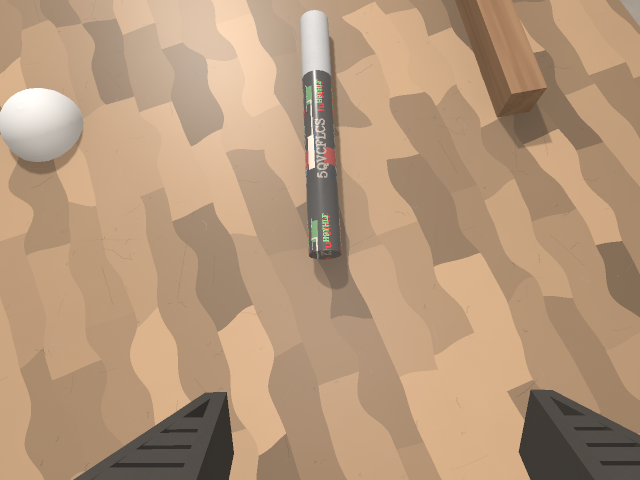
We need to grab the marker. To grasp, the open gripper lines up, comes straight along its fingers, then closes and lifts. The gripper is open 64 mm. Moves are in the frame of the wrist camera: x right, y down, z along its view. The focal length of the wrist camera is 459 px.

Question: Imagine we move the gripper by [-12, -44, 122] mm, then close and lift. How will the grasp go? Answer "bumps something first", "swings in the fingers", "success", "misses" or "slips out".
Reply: success

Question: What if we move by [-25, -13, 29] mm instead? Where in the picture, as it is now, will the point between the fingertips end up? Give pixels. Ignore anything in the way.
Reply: [276, 336]

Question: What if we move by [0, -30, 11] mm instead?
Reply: [371, 282]

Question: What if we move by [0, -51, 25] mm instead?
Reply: [365, 198]
